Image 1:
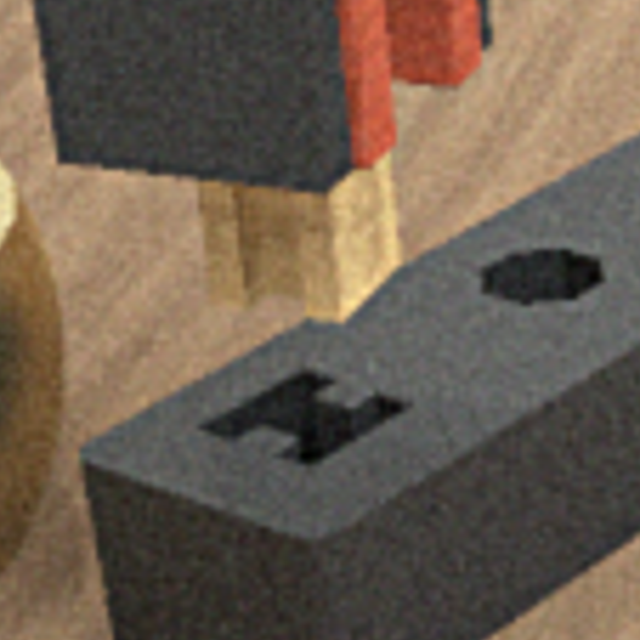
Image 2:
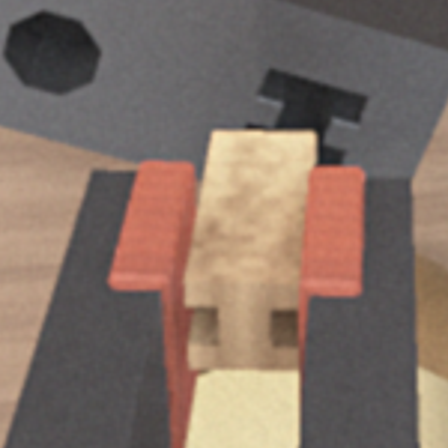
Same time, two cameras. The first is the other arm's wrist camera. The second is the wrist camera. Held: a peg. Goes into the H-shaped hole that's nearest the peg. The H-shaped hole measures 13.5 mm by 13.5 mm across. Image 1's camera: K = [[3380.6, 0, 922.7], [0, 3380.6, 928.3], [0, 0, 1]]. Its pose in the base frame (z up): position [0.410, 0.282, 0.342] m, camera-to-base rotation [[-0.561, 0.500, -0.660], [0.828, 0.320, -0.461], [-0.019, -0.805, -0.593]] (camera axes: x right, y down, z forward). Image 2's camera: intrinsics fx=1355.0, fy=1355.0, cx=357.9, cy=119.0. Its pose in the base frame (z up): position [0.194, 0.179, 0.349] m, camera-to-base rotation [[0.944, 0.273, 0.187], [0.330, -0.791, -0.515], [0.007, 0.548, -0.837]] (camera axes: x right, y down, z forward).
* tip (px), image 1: (307, 284)
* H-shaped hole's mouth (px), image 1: (305, 415)
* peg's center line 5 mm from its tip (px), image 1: (300, 231)
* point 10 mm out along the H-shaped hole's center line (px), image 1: (290, 311)
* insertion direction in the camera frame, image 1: [0.02, 0.81, 0.59]
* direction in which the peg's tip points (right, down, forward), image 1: [0.00, 0.82, 0.58]
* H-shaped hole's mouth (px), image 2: (302, 125)
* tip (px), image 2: (264, 173)
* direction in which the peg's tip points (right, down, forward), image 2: [0.02, -0.54, 0.84]
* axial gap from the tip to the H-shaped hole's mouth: 10 mm
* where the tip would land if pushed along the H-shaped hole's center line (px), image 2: (268, 127)
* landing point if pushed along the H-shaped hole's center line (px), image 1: (322, 392)
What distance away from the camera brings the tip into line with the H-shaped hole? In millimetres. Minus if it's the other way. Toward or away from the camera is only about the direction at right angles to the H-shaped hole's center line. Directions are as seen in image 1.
-4
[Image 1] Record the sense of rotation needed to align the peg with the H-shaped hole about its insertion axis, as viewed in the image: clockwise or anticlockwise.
clockwise
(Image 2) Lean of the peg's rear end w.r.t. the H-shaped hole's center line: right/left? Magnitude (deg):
left, 1 deg
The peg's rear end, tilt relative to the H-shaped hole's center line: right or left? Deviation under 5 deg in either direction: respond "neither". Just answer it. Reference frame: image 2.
neither
